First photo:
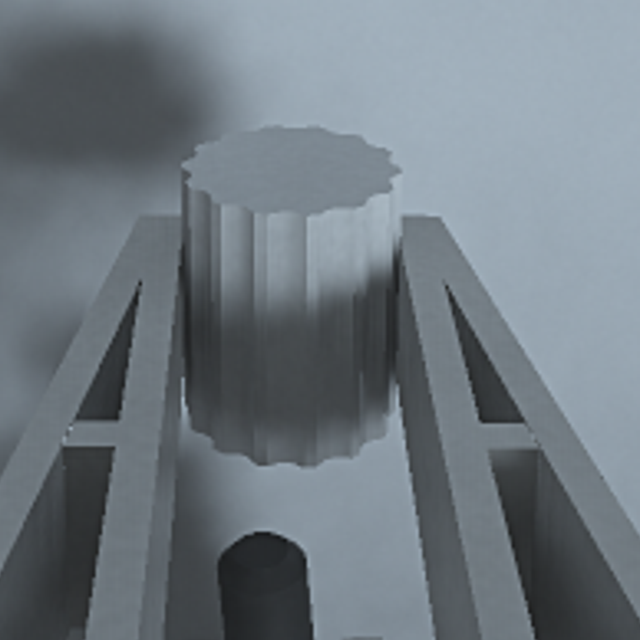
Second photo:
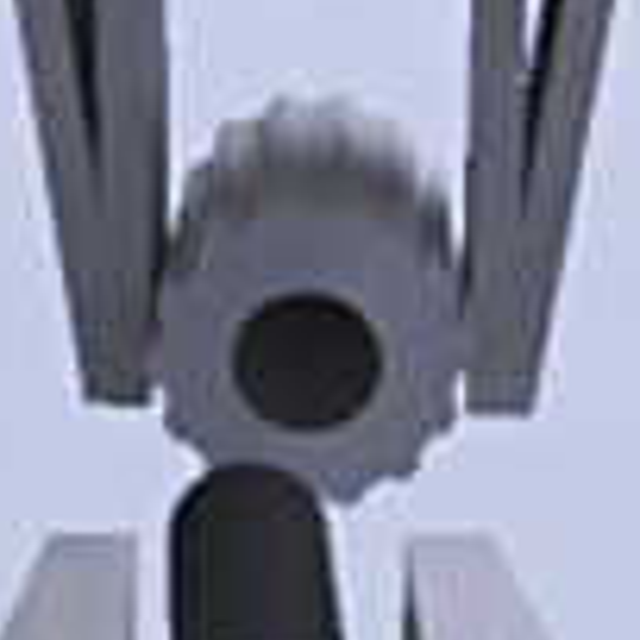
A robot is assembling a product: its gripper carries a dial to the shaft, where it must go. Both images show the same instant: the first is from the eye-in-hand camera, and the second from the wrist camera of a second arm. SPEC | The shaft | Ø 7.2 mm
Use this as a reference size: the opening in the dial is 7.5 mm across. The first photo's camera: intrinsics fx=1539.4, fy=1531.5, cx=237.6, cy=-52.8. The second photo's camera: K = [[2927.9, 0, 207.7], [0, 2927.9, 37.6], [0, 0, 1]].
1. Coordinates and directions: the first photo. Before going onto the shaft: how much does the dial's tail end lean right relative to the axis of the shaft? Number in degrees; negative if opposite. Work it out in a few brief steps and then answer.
Leading end at (289, 405)
10 mm back along its center line: (290, 287)
If it were straight, that would be at (278, 287)
The difference has a component of 11.8 px right
At about 13.55 px/mm, that's 11.8 / 13.55 = 0.9 mm
Its tail end leans asin(0.9 / 10) = 5° that way, so its leading end points left
So: 5
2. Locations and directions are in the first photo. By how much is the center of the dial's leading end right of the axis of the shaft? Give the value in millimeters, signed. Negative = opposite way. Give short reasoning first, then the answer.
Leading end at (289, 405), shaft at (260, 549)
Gap along the axis ≈ 14.0 mm
Pushed straight on, it lands at (304, 561)
Its miss has a component of 42.3 px right
Scale that way ≈ 12.7 px/mm
Offset = 42.3 / 12.7 = 3.3 mm
So: 3.3
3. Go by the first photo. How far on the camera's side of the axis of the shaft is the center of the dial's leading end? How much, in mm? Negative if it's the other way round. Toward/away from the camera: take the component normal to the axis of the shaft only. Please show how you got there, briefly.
The first photo: leading end at (289, 405), shaft at (260, 549)
The second photo: leading end at (306, 363), shaft at (246, 523)
Let g be the gap along the axis, d the offset away from the first photo's camera, and s the offset to the right in the first photo
s ≈ 3.3 mm
In the first photo it looks 9.9 mm out along the axis: 0.79 g + 0.61 d - 0.01 s = 9.9
In the second photo it looks 7.5 mm out along the axis: 0.44 g - 0.89 d - 0.11 s = 7.5
Solving: g = 14.0 mm, d = -1.9 mm
So: 1.9
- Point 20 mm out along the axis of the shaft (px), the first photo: (237, 327)
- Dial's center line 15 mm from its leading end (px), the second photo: (315, 256)
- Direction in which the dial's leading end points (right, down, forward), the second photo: [-0.07, 0.28, -0.96]
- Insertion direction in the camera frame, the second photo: [0.02, 0.28, -0.96]
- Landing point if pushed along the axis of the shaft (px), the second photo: (323, 485)
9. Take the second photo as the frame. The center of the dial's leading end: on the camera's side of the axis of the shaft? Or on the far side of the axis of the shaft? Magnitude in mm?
Camera's side, 1.4 mm
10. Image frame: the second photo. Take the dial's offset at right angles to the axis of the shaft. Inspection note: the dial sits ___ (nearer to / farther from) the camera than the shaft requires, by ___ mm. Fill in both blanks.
Nearer to, 1.4 mm
